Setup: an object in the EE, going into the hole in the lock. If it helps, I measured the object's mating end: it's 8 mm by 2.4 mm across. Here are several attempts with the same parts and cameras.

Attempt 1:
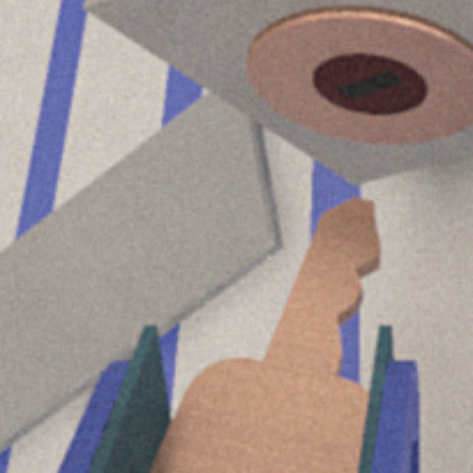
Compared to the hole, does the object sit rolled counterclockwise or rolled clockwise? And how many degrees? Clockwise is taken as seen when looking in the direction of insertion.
34° clockwise

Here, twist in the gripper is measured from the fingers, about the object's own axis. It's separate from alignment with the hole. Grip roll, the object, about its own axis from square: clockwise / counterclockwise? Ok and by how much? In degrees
1° clockwise

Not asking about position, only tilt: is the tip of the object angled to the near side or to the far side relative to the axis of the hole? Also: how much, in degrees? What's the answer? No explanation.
7° to the far side

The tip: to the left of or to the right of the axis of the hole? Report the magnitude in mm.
1.4 mm right

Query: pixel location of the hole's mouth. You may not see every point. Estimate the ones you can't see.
[370, 85]

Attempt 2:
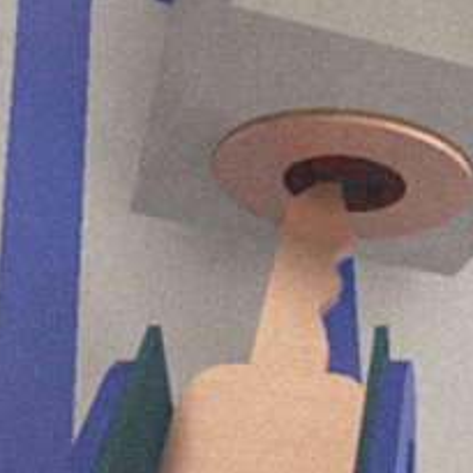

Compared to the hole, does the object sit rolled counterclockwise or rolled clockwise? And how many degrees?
24° counterclockwise

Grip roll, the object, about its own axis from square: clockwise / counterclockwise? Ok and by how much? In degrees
0°

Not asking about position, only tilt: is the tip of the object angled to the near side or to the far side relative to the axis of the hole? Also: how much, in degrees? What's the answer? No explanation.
1° to the far side

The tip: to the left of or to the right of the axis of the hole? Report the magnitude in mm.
1.5 mm left

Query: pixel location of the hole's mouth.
[344, 184]

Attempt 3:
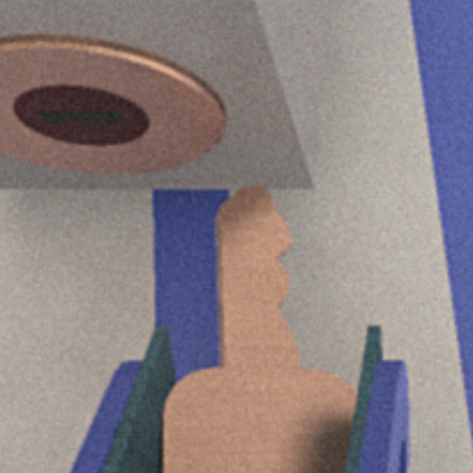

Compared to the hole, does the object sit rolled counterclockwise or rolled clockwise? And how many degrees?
23° clockwise

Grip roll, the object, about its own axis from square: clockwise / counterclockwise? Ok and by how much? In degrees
22° clockwise

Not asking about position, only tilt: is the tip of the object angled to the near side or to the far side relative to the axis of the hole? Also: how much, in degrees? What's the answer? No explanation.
8° to the far side

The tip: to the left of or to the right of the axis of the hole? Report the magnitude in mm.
19.1 mm right

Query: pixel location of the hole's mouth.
[82, 116]

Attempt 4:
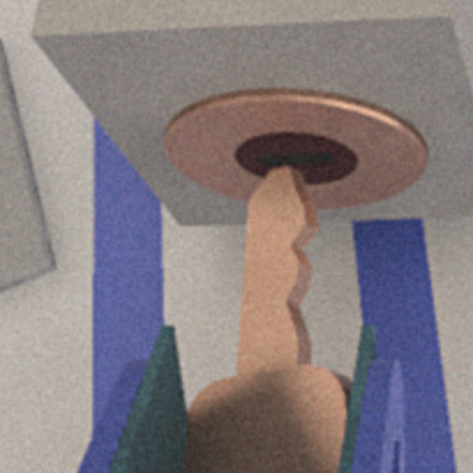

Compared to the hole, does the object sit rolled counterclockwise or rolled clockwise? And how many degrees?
22° counterclockwise

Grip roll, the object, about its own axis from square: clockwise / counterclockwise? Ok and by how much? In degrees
28° counterclockwise

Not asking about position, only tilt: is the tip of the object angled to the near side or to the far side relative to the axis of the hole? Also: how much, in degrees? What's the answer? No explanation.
4° to the near side

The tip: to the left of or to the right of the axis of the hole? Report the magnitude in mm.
1.0 mm left

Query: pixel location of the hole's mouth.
[296, 159]

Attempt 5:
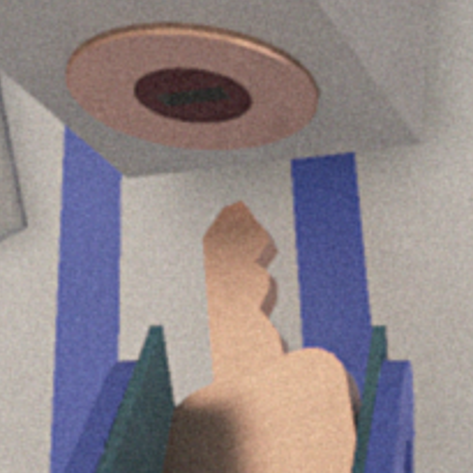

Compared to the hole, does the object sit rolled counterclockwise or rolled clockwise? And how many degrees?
2° counterclockwise

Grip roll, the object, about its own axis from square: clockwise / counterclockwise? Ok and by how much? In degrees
18° counterclockwise

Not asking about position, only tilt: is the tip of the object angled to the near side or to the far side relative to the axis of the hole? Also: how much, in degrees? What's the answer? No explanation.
16° to the far side

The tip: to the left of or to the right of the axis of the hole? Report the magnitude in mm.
6.8 mm right

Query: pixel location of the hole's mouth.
[193, 96]

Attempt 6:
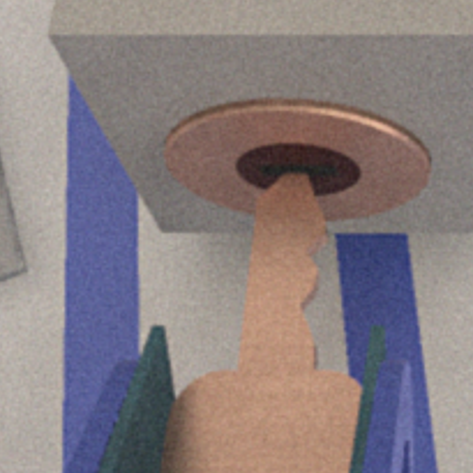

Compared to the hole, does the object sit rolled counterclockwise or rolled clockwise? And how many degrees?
0°

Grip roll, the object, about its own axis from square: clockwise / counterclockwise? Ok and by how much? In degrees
0°

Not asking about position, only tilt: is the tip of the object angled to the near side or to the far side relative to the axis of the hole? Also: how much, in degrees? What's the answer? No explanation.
0°

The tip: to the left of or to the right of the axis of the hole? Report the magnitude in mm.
0.0 mm

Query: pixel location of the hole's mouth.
[298, 170]

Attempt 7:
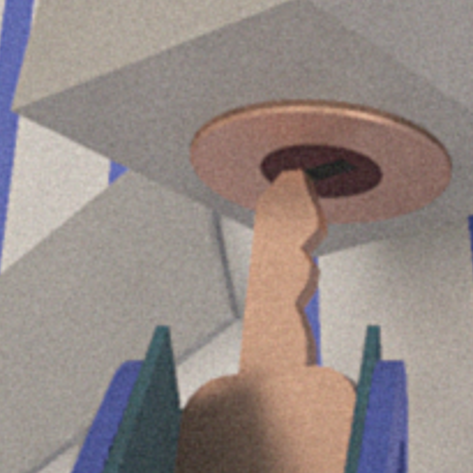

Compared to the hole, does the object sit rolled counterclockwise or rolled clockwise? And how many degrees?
14° clockwise

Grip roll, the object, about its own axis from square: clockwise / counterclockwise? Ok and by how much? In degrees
19° counterclockwise

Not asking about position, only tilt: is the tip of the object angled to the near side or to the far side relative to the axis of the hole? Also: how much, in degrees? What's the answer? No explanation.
3° to the near side

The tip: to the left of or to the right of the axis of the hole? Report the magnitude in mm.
2.7 mm left

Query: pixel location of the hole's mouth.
[321, 171]
